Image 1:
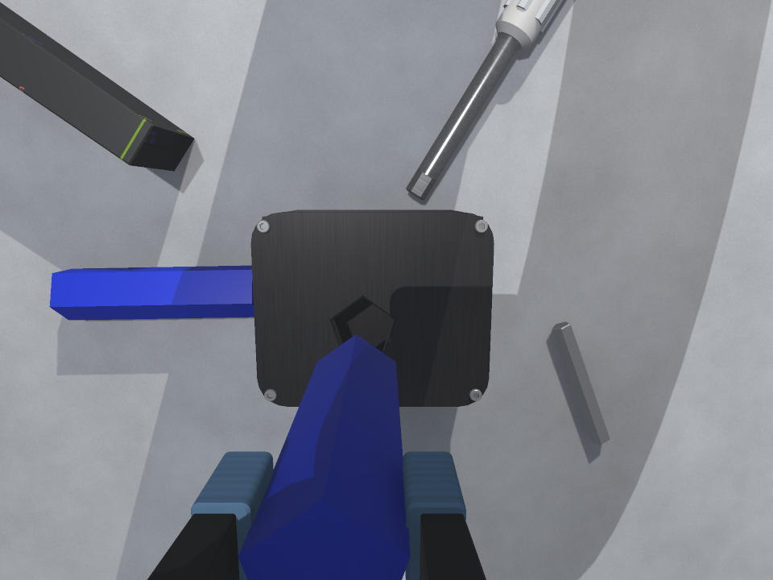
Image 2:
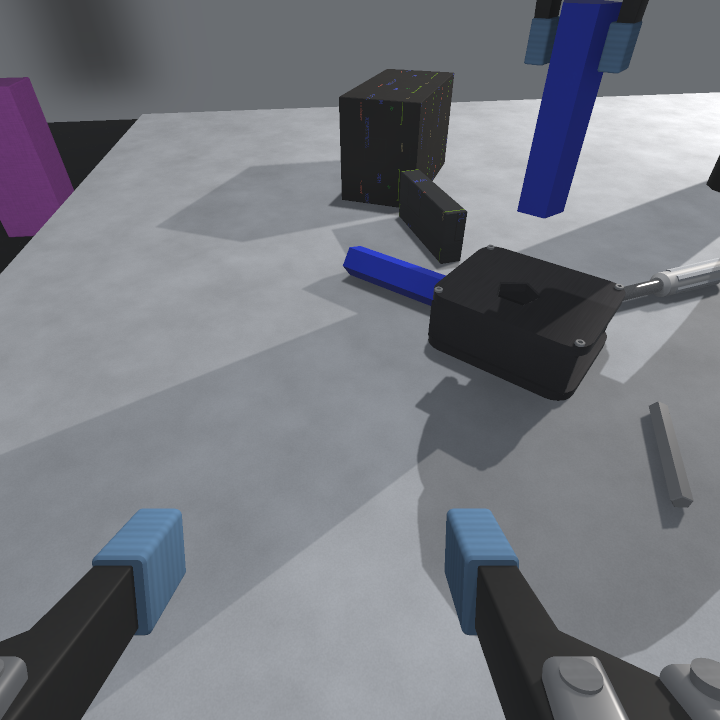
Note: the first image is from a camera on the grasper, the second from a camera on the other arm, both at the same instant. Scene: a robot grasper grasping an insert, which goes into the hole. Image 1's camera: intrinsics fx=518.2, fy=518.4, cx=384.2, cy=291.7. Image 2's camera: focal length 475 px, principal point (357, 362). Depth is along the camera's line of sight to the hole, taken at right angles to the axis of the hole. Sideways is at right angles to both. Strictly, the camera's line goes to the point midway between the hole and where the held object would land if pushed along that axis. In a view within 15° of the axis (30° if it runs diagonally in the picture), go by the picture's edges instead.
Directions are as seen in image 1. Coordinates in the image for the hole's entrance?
(363, 330)
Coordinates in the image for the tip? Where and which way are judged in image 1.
(356, 374)
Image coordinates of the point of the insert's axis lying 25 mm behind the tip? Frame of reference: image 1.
(351, 405)
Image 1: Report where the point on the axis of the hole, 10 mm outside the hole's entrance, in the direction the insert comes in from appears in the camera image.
(362, 336)
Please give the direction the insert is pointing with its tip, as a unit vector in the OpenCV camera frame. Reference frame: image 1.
[0.00, -0.18, 0.98]
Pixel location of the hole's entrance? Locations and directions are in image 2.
(517, 292)
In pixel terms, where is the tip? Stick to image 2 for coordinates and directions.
(538, 208)
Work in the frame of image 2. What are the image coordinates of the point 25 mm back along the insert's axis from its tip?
(550, 160)
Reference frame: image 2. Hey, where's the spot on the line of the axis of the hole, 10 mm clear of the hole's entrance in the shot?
(521, 277)
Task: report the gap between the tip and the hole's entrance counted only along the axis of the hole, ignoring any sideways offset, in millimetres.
53.0
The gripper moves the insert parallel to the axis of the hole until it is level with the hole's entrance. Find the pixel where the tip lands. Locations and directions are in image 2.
(517, 292)
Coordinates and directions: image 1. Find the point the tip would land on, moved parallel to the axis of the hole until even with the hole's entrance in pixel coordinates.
(363, 331)
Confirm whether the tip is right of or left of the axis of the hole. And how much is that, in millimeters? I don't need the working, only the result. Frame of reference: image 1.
0.0 mm
